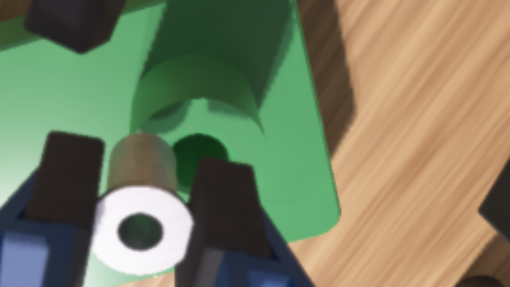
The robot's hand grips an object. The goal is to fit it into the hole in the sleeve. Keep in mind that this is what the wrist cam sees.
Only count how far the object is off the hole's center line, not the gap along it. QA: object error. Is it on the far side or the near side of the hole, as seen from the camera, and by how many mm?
Near side, 5.4 mm

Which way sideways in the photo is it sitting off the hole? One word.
left

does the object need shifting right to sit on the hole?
yes
